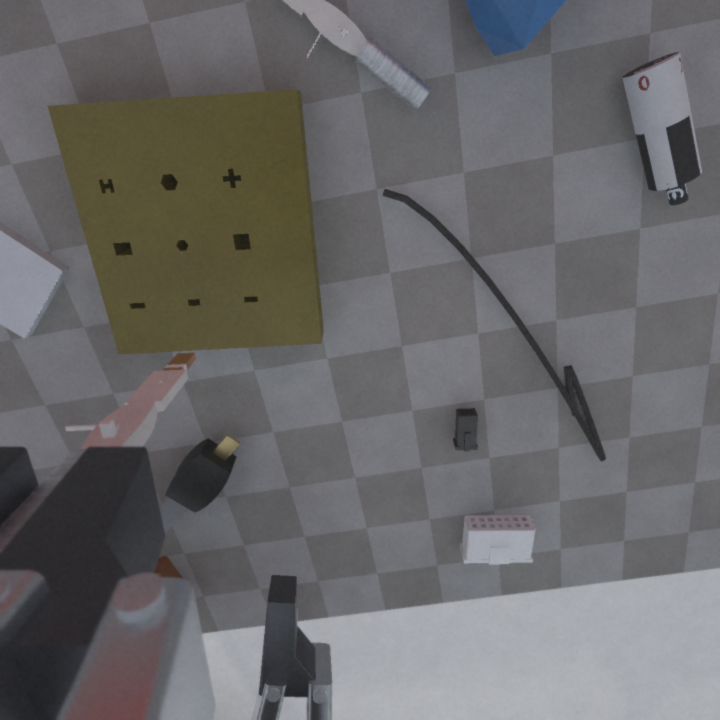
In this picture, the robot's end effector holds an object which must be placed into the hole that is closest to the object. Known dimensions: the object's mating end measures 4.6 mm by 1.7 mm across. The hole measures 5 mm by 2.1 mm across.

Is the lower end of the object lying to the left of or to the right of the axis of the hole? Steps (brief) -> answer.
Tip at (187, 355), hole at (250, 299)
Gap along the axis ≈ 65.6 mm
Pushed straight in, it lands at (241, 281)
Its miss has a component of 7.9 px to the left
Scale that way ≈ 2.67 px/mm
Offset = 7.9 / 2.67 = 3.0 mm
So: Left

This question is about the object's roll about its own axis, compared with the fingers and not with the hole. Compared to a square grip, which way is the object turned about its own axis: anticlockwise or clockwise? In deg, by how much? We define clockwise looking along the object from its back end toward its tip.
4° anticlockwise

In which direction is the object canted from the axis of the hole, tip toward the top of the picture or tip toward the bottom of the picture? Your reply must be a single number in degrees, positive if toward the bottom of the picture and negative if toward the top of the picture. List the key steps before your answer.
Tip at (187, 355)
30 mm back along its center line: (137, 415)
If it were straight, that would be at (141, 418)
The difference has a component of 3.1 px toward the top of the picture
At about 4.34 px/mm, that's 3.1 / 4.34 = 0.7 mm
Its back end leans asin(0.7 / 30) = 1° that way, so its tip points toward the bottom of the picture
So: 1

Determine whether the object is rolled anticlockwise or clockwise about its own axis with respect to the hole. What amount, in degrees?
0°

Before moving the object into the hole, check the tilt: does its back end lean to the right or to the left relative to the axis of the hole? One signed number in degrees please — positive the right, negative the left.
-2

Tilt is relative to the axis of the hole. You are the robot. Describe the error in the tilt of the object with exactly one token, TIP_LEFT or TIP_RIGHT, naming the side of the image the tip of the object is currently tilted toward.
TIP_RIGHT

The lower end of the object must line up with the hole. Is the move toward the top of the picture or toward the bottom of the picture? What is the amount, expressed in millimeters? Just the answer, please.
6.9 mm down

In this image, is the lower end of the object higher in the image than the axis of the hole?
Yes

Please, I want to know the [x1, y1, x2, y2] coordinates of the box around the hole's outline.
[243, 296, 257, 302]

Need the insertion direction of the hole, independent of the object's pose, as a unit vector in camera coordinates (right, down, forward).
[0.00, -0.43, 0.90]

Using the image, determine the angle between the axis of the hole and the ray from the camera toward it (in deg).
22

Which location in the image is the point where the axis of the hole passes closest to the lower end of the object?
(202, 379)
